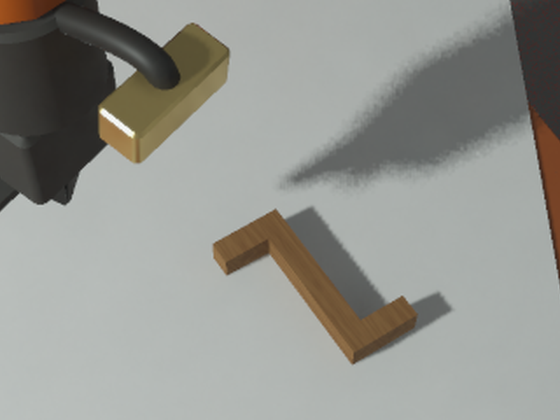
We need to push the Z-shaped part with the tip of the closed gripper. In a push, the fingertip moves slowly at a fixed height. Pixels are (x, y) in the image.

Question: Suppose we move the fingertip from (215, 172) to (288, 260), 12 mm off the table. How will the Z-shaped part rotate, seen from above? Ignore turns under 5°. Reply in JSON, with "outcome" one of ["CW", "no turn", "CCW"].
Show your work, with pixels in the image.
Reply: In the image, it goes mostly down.
The center of mass is at (313, 285).
The push's line passes through the center of mass.
Pushing down, through the center of mass, slides it with almost no turn.
Answer: {"outcome": "no turn"}
